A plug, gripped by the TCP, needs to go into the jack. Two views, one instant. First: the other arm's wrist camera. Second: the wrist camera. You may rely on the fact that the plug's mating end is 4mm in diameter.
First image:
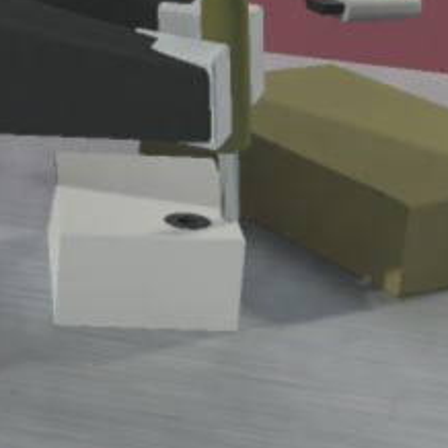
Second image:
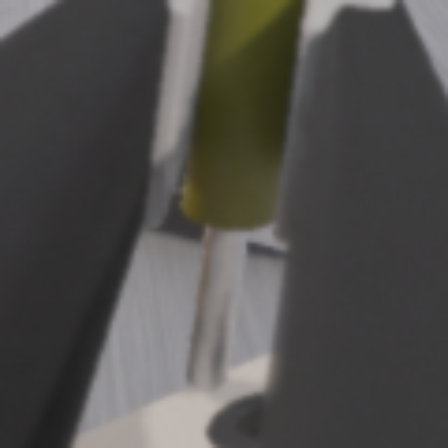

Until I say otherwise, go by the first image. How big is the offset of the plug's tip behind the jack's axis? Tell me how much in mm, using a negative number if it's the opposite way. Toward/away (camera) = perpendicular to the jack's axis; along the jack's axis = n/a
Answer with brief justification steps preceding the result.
The first image: leading end at [230, 217], jack at [187, 221]
The second image: leading end at [205, 382], jack at [259, 422]
Let g be the gap along the axis, d the offset away from the first image's camera, and s the offset to the right in the first image
s ≈ 8.4 mm
In the first image it looks 1.4 mm out along the axis: 0.94 g + 0.34 d = 1.4
In the second image it looks -4.4 mm across the axis (right is positive): -0.98 d - 0.19 s = -4.4
Solving: g = 0.5 mm, d = 2.9 mm
=> 2.9
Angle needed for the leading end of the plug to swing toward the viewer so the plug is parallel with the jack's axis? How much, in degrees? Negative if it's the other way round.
15
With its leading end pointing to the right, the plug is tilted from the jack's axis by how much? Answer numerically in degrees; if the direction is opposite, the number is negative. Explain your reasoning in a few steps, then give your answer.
Leading end at [230, 217]
30 mm back along its center line: [226, 88]
If it were straight, that would be at [243, 73]
The difference has a component of 16.0 px to the left
At about 5.18 px/mm, that's 16.0 / 5.18 = 3.1 mm
Its top leans asin(3.1 / 30) = 6° that way, so its leading end points to the right
=> 6
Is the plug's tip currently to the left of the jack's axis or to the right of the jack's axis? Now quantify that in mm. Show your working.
Leading end at [230, 217], jack at [187, 221]
Gap along the axis ≈ 0.5 mm
Pushed straight in, it lands at [230, 220]
Its miss has a component of 41.9 px to the right
Scale that way ≈ 5.0 px/mm
Offset = 41.9 / 5.0 = 8.4 mm
=> 8.4 mm right
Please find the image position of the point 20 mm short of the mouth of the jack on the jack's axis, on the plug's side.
[196, 125]
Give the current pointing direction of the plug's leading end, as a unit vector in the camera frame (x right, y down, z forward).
[0.06, 0.86, 0.51]
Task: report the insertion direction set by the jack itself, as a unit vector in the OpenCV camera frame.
[-0.07, 0.96, 0.28]
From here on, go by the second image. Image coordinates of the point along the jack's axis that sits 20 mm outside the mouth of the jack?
[225, 219]
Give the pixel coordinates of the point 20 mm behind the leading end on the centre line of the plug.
[233, 188]
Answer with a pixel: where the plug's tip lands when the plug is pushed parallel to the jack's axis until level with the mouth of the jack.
[206, 387]
